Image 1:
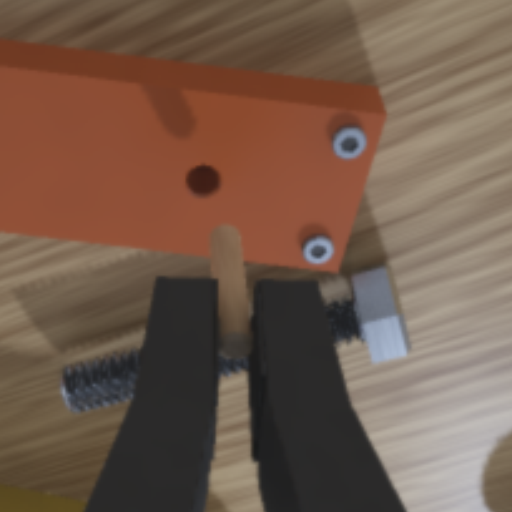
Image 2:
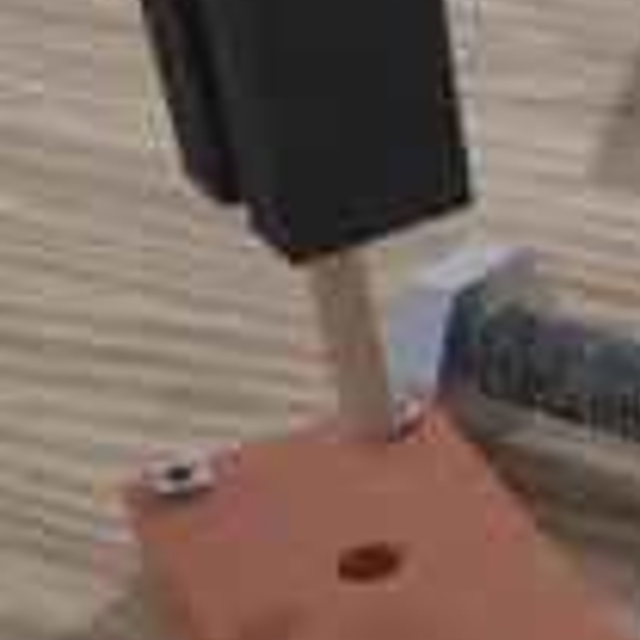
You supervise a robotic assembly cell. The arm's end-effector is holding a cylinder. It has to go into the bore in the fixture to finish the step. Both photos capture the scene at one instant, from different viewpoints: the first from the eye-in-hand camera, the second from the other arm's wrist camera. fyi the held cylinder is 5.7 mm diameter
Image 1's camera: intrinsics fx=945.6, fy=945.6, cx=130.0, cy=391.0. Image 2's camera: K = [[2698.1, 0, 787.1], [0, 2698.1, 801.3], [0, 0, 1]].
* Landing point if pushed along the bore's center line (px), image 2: x=394, y=527
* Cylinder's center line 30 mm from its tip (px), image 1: x=234, y=340
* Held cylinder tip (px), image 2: x=373, y=433
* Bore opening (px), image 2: x=367, y=561
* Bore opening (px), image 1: x=202, y=181

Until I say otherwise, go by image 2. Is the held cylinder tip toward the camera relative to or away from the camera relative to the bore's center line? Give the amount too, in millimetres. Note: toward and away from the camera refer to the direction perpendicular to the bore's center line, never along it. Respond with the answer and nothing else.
Away, 5.4 mm

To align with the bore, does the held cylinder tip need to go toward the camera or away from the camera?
Toward

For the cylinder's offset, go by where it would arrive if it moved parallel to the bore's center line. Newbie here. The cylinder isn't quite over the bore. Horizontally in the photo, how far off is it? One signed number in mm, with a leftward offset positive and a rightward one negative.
-3.2 mm

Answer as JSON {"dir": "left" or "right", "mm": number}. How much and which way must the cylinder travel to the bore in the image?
{"dir": "left", "mm": 3.2}
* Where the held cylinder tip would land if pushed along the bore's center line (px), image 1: x=223, y=204
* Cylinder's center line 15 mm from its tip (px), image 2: x=342, y=291
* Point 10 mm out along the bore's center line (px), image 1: x=203, y=209
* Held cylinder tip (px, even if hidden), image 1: x=224, y=235
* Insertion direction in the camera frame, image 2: [0.09, 0.79, 0.60]
